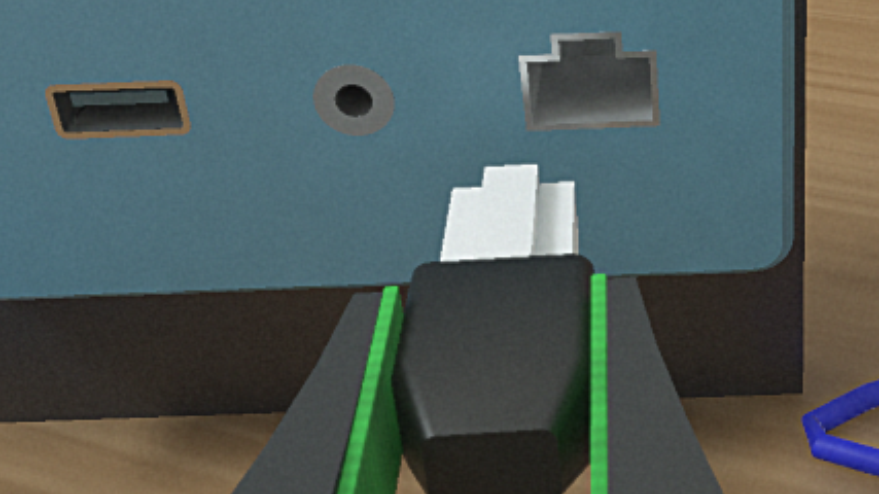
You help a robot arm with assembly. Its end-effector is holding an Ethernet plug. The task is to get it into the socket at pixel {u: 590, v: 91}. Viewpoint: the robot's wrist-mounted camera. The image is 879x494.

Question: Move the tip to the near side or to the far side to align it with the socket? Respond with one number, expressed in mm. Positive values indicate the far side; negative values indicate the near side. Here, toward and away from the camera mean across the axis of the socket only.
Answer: -10

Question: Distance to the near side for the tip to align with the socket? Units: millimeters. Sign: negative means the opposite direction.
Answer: +10

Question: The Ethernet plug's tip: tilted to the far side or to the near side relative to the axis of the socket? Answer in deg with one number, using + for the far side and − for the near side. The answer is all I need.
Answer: 0

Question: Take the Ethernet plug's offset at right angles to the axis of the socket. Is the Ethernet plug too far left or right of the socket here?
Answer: left

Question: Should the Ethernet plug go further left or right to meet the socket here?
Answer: right
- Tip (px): (516, 212)
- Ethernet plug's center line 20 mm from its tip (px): (504, 344)
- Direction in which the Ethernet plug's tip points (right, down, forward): [-0.04, -0.47, 0.88]
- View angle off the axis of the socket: 28°
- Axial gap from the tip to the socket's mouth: 8 mm
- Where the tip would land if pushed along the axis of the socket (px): (524, 167)
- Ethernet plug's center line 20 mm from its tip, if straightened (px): (495, 344)
